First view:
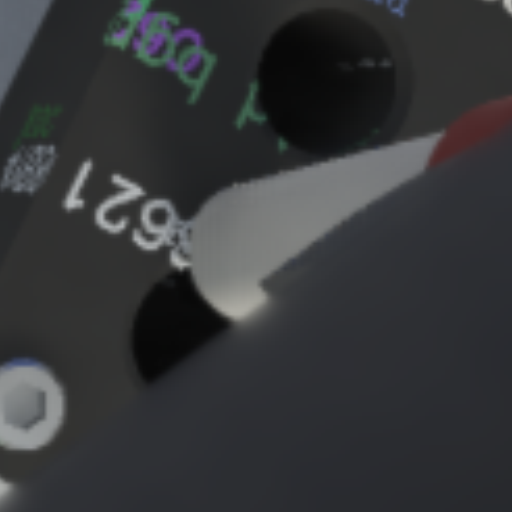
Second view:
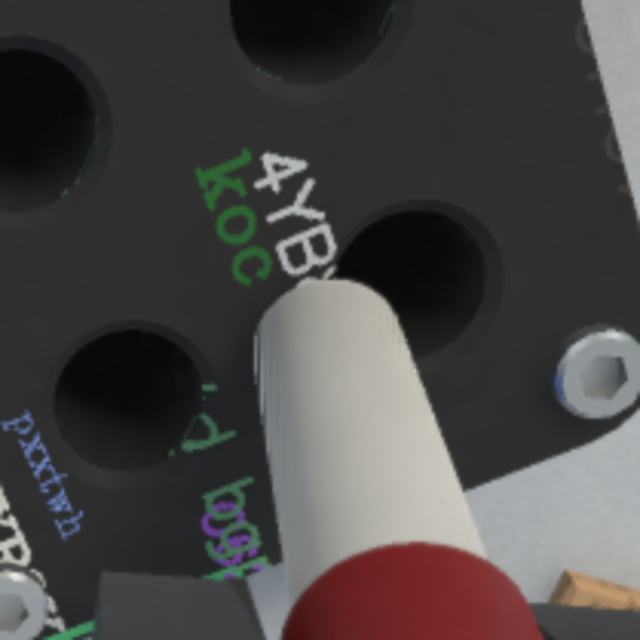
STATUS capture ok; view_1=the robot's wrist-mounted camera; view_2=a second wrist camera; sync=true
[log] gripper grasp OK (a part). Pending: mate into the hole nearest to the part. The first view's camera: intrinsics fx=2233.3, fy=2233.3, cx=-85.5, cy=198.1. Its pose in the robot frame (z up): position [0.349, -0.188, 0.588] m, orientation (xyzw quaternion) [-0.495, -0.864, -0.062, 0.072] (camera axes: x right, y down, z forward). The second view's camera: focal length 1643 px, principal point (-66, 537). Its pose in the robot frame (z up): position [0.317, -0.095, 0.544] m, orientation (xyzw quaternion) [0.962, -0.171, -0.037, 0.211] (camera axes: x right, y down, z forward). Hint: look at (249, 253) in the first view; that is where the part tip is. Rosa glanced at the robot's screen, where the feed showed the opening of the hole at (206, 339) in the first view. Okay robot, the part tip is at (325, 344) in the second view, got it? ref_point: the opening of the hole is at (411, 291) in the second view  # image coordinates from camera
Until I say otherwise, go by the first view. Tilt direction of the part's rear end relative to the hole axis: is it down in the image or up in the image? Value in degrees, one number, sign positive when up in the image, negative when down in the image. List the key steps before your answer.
Leading end at (249, 253)
10 mm back along its center line: (305, 244)
If it were straight, that would be at (299, 262)
The difference has a component of 19.0 px up in the image
At about 14.83 px/mm, that's 19.0 / 14.83 = 1.3 mm
Its rear end leans asin(1.3 / 10) = 7° that way, so its leading end points down in the image
Answer: +7
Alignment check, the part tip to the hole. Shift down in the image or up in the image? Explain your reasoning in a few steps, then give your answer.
Leading end at (249, 253), hole at (206, 339)
Gap along the axis ≈ 1.8 mm
Pushed straight in, it lands at (241, 251)
Its miss has a component of 93.5 px up in the image
Scale that way ≈ 13.79 px/mm
Offset = 93.5 / 13.79 = 6.8 mm
Answer: down
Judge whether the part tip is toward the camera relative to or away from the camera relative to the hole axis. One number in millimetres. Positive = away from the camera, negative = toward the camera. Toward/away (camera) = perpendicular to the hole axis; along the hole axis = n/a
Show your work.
The first view: leading end at (249, 253), hole at (206, 339)
The second view: leading end at (325, 344), hole at (411, 291)
Let g be the gap along the axis, d the offset away from the first view's camera, and s the offset downward in the first view
s ≈ -6.8 mm
In the first view it looks 1.1 mm out along the axis: 0.33 g + 0.94 d + 0.06 s = 1.1
In the second view it looks -1.2 mm out along the axis: 0.39 g - 0.91 d + 0.15 s = -1.2
Solving: g = 1.8 mm, d = 1.0 mm
Answer: +1.0
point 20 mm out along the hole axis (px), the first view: (305, 370)
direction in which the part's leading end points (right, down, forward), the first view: [-0.23, 0.09, 0.97]
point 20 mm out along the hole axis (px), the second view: (502, 388)
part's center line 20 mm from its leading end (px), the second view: (359, 471)
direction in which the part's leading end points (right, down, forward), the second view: [0.11, -0.47, 0.87]
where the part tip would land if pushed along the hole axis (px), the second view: (320, 336)
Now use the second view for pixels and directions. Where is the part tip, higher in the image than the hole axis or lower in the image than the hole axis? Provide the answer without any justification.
lower
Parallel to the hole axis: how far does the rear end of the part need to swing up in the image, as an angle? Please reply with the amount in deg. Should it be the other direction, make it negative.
+4
